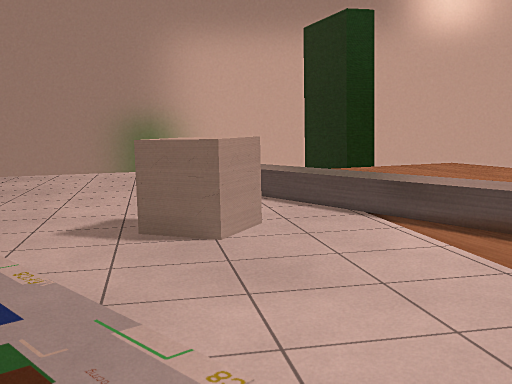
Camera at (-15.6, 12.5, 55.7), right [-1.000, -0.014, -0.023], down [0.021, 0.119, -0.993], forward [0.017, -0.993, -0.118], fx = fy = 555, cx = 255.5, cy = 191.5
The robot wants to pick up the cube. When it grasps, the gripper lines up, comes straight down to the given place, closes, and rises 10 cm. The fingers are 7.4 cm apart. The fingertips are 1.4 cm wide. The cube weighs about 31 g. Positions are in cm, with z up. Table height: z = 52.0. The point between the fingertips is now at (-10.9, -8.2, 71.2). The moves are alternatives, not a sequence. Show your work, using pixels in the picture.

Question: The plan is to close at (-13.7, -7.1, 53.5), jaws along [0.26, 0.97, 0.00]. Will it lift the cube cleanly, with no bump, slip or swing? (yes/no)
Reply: Open fingertips: (166, 201) and (242, 177)
Their height above the table: 1.5 cm
Way in: clear.
The fingers overlap it by 1.7 cm from their tips.
Width at the pads: 3.3 cm
Once gripped, the pads press on it about 10° from head-on.
Weight: about 31 g
Center of mass: (201, 183), 0.4 cm horizontally from the middle of where it's gripped
The pads can hold that.
Answer: yes

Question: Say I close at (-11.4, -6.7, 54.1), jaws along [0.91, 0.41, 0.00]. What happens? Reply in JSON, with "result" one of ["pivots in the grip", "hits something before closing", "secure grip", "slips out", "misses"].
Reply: Open fingertips: (28, 178) and (241, 167)
Their height above the table: 2.1 cm
Way in: a finger hits the cube at (252, 137).
Answer: {"result": "hits something before closing"}

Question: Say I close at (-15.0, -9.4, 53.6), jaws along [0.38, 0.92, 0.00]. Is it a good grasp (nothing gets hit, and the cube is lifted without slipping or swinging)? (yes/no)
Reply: Open fingertips: (203, 187) and (281, 169)
Their height above the table: 1.6 cm
Way in: a finger hits the cube at (183, 139).
Answer: no
